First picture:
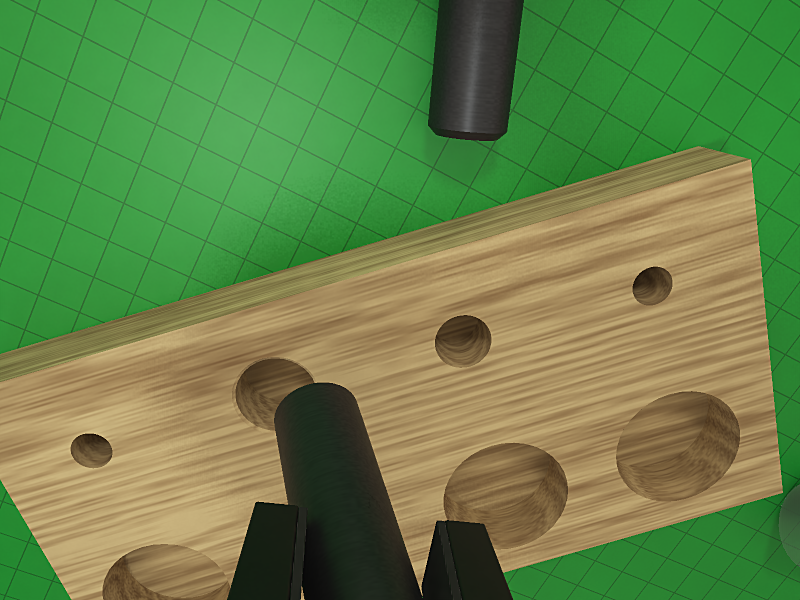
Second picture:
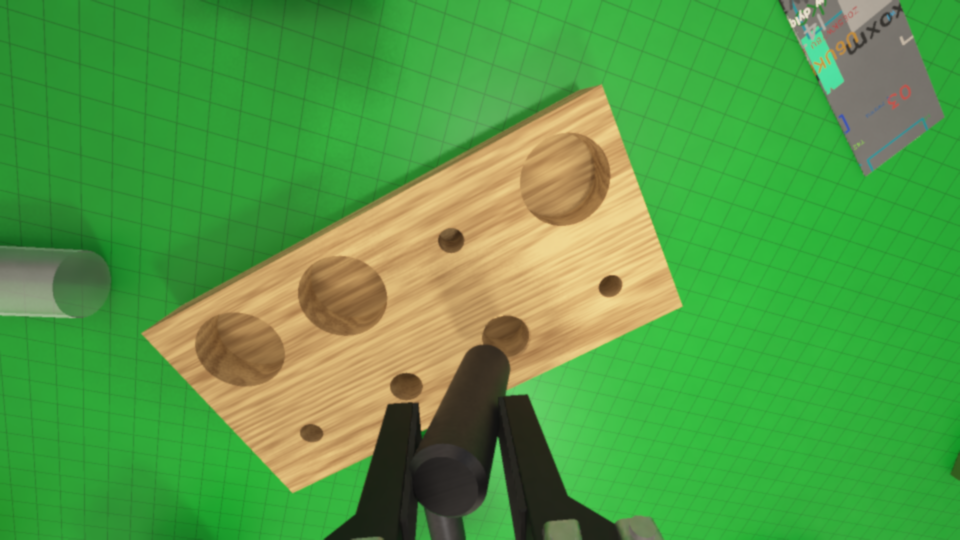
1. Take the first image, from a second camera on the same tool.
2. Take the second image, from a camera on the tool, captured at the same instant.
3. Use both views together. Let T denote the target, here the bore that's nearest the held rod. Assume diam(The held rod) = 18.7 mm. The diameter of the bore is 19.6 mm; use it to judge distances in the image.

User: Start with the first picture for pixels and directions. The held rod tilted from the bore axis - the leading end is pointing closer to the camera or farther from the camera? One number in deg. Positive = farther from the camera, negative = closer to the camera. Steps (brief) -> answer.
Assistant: Leading end at (315, 410)
30 mm back along its center line: (341, 514)
If it were straight, that would be at (309, 491)
The difference has a component of 23.8 px farther from the camera
At about 4.6 px/mm, that's 23.8 / 4.6 = 5.2 mm
Its rear end leans asin(5.2 / 30) = 10° that way, so its leading end points closer to the camera
Answer: -10
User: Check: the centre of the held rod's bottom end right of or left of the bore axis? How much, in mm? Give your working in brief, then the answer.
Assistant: Leading end at (315, 410), bore at (276, 396)
Gap along the axis ≈ 12.6 mm
Pushed straight in, it lands at (317, 384)
Its miss has a component of 39.1 px right
Scale that way ≈ 4.2 px/mm
Offset = 39.1 / 4.2 = 9.3 mm
Answer: Right, 9.3 mm
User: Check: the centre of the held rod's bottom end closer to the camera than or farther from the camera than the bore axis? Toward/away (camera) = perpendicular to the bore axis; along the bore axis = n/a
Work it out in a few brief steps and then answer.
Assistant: The first picture: leading end at (315, 410), bore at (276, 396)
The second picture: leading end at (486, 365), bore at (505, 337)
Let g be the gap along the axis, d the offset away from the first picture's camera, and s the offset to the right in the first picture
s ≈ 9.3 mm
In the first picture it looks 1.5 mm out along the axis: 0.47 g + 0.88 d - 0.05 s = 1.5
In the second picture it looks 8.2 mm out along the axis: 0.5 g - 0.84 d - 0.2 s = 8.2
Solving: g = 12.6 mm, d = -4.5 mm
Answer: Closer
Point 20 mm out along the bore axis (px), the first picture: (267, 441)
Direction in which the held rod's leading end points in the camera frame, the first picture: [-0.27, -0.52, 0.81]
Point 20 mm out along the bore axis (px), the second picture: (513, 364)
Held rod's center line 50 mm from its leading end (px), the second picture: (460, 441)
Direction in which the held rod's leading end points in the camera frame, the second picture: [0.15, -0.17, 0.97]
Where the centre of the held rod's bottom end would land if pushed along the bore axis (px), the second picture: (483, 348)
